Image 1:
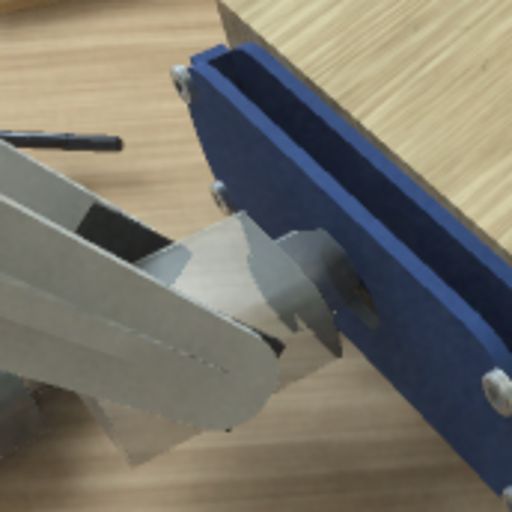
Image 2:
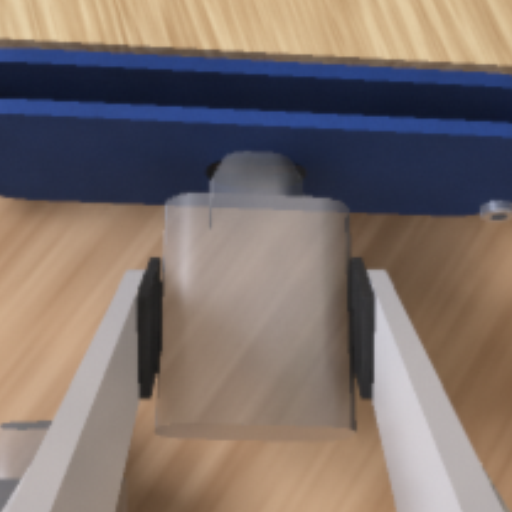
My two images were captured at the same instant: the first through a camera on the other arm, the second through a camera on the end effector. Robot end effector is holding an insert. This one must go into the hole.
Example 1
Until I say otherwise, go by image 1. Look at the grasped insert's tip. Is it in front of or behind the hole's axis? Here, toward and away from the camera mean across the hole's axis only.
in front
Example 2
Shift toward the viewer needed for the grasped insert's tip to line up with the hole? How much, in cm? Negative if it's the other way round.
-0.3
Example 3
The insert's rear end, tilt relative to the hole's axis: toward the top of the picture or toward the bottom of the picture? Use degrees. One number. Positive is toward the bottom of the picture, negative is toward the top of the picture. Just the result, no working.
0
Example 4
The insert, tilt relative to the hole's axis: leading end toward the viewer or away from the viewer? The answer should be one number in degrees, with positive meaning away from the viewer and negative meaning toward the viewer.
-1
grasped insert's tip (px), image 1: (340, 259)
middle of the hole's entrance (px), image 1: (349, 286)
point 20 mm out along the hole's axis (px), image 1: (232, 345)
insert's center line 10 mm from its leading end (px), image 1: (281, 289)
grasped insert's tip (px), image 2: (257, 161)
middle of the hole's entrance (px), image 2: (256, 173)
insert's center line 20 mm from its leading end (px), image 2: (256, 285)
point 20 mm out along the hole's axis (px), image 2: (255, 293)
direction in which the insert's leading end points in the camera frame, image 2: [0.01, -0.91, 0.42]
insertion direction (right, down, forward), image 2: [0.00, -0.90, 0.43]
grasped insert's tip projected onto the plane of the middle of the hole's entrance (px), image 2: (257, 160)
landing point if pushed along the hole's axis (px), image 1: (341, 259)
